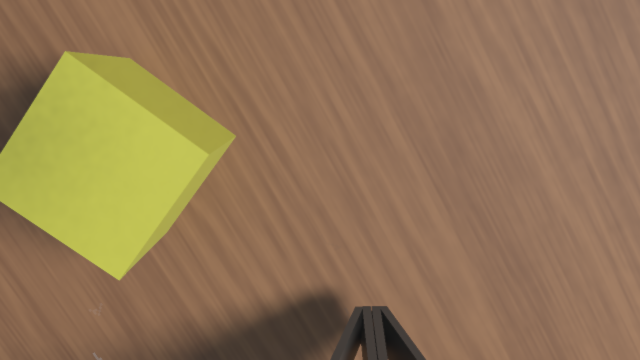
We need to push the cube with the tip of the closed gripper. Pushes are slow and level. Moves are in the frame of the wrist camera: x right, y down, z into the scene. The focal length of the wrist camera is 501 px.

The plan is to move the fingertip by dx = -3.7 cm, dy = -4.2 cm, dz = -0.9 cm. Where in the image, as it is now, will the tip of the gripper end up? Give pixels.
(186, 120)

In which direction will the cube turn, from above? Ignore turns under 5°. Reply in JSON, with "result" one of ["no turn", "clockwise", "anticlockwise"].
{"result": "anticlockwise"}
